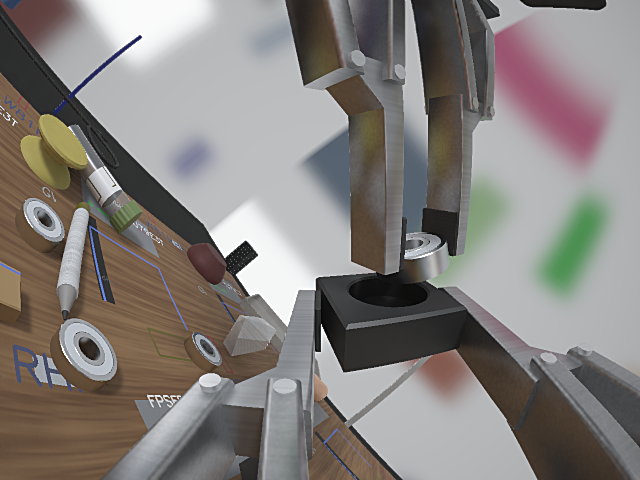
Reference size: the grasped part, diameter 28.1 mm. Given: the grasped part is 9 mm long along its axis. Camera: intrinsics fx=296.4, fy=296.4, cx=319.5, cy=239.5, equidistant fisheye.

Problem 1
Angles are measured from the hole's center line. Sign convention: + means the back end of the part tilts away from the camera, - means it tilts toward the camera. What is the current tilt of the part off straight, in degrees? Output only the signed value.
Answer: -6
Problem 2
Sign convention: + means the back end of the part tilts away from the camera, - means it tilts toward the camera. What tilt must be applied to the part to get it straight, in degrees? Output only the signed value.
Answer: +6
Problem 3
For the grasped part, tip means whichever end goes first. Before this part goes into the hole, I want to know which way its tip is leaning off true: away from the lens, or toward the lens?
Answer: Away from the lens
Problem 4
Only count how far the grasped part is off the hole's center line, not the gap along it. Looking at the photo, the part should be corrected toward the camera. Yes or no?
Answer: Yes
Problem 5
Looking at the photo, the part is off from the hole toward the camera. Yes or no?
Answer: No
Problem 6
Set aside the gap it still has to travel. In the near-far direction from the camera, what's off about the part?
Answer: It's too far from the camera.
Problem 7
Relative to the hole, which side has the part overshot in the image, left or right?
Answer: Right
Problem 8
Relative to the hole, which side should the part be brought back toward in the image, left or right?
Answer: Left
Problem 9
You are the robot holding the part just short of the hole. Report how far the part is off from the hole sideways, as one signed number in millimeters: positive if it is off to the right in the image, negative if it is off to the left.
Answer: +8.2 mm
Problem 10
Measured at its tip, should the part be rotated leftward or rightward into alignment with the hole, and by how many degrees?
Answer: Leftward, 13°
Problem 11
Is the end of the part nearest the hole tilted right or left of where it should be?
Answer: right
